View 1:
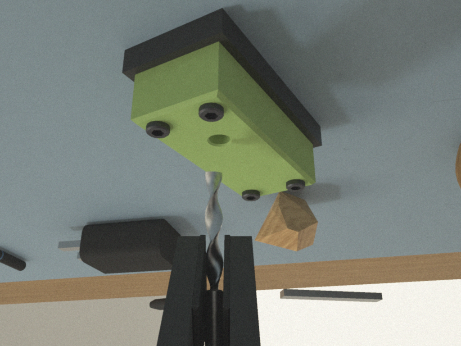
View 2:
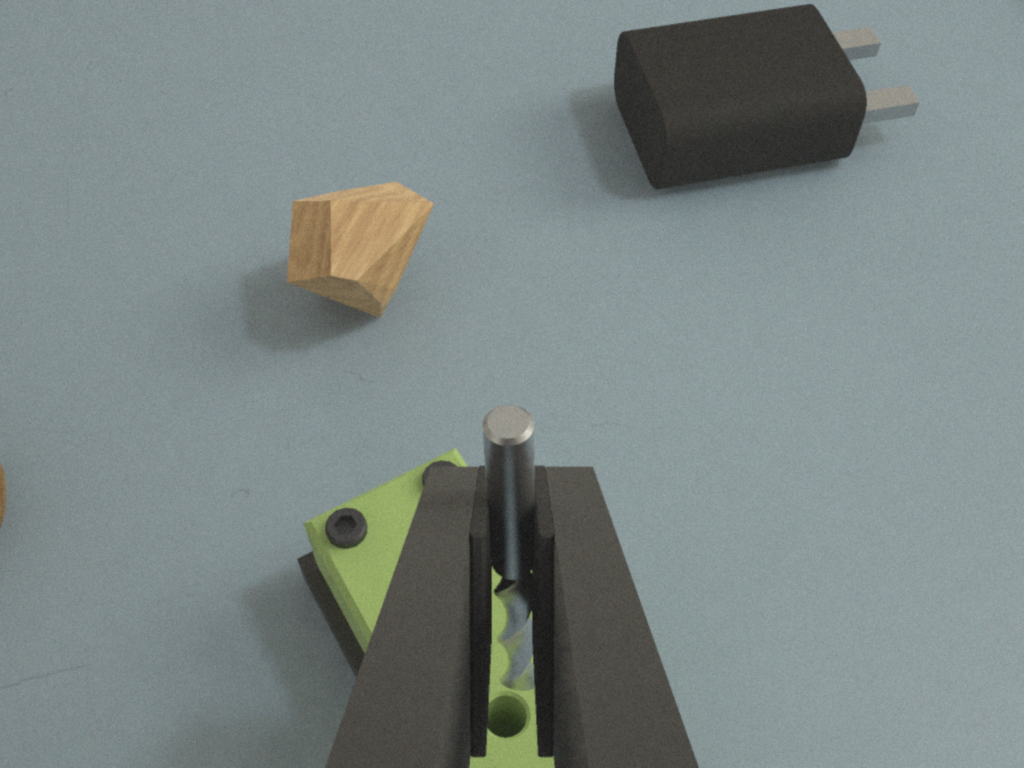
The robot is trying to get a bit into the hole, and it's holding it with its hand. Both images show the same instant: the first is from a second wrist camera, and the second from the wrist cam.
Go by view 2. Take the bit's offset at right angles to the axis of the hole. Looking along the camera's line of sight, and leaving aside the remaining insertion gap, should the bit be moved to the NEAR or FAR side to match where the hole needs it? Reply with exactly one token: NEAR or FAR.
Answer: NEAR
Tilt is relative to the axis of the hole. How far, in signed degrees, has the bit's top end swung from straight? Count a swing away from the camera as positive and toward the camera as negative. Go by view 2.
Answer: +4.4°
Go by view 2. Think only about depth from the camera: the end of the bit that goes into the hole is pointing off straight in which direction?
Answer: Toward the camera
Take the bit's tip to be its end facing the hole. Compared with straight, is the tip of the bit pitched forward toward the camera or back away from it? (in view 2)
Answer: The tip is pitched forward toward the camera.
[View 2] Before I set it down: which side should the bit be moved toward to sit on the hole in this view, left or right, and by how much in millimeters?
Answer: Left, 1.7 millimeters
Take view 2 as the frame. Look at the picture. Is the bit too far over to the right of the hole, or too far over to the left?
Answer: right
